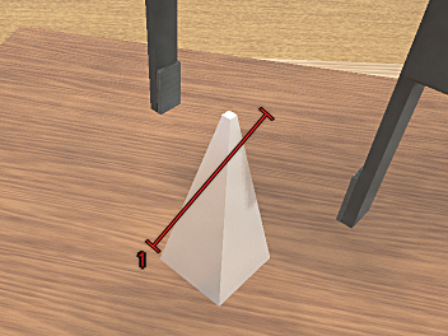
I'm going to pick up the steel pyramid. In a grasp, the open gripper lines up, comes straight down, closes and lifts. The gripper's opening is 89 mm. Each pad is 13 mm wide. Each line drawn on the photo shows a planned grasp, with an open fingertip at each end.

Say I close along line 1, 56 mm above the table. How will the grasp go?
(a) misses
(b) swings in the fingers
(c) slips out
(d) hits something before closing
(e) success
e
